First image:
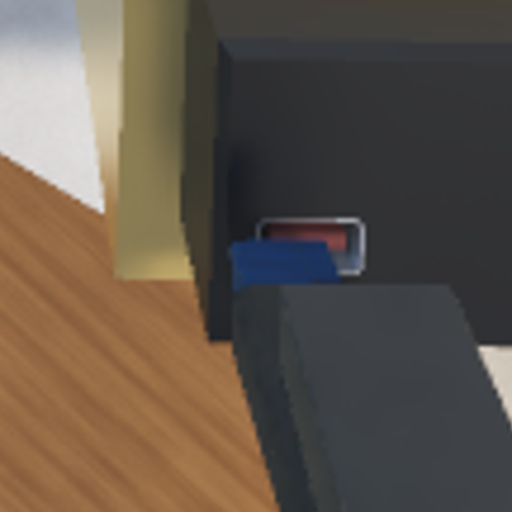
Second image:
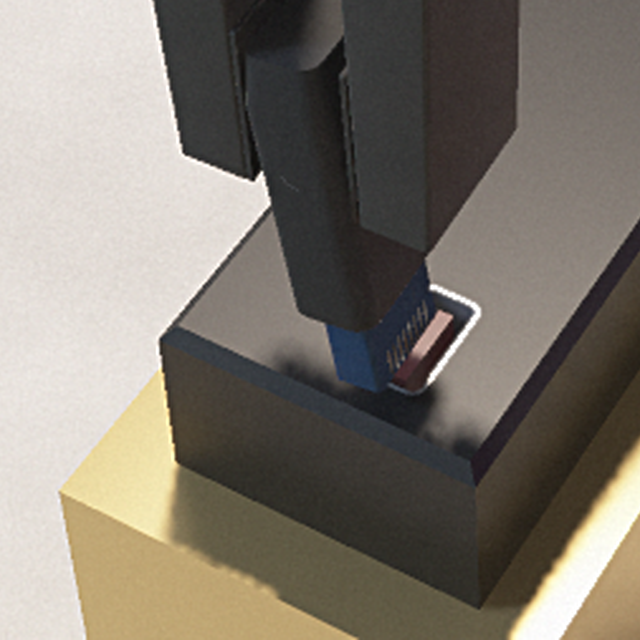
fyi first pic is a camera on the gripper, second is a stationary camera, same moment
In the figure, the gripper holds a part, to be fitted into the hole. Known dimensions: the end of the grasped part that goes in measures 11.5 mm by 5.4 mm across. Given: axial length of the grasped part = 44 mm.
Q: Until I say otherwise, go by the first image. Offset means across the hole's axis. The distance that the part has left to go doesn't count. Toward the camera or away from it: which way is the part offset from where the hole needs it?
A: Toward
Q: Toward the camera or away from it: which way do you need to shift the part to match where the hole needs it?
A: Away
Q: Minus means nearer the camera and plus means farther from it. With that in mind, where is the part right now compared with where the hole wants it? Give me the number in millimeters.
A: -2 mm
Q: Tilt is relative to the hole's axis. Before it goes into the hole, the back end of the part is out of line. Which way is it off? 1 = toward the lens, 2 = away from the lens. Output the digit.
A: 1
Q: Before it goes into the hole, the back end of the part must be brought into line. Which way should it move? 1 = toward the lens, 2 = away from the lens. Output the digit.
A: 2
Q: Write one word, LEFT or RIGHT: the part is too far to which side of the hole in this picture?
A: LEFT
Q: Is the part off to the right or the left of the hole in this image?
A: The left
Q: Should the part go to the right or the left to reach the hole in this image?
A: The right
